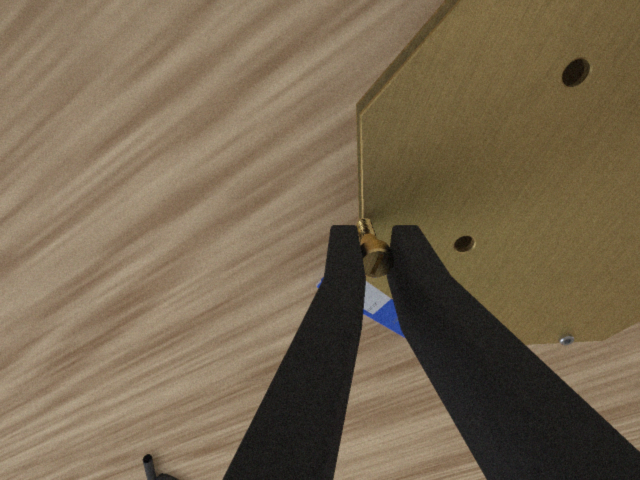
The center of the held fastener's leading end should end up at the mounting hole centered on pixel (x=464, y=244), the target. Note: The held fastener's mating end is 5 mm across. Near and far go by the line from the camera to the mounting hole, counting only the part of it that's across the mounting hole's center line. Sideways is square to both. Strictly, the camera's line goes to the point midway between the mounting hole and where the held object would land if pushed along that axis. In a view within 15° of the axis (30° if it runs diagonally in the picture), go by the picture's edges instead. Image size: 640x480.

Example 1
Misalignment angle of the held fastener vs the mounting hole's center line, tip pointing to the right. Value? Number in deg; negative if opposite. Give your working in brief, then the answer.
Tip at (363, 224)
20 mm back along its center line: (375, 260)
If it were straight, that would be at (371, 262)
The difference has a component of 4.2 px to the right
At about 3.75 px/mm, that's 4.2 / 3.75 = 1.1 mm
Its back end leans asin(1.1 / 20) = 3° that way, so its tip points to the left
Answer: -3
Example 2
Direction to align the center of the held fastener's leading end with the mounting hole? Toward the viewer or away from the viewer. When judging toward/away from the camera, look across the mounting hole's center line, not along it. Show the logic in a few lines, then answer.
Tip at (363, 224), mounting hole at (464, 244)
Gap along the axis ≈ 1.5 mm
Pushed straight in, it lands at (363, 222)
Its miss has a component of 59.3 px toward the viewer
Scale that way ≈ 2.54 px/mm
Offset = 59.3 / 2.54 = 23.3 mm
Answer: away
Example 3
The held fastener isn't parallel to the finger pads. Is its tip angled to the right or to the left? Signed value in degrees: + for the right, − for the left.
-3
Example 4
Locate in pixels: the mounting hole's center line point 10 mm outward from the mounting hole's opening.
(475, 262)
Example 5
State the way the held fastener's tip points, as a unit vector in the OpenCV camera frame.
[-0.05, -0.52, 0.85]
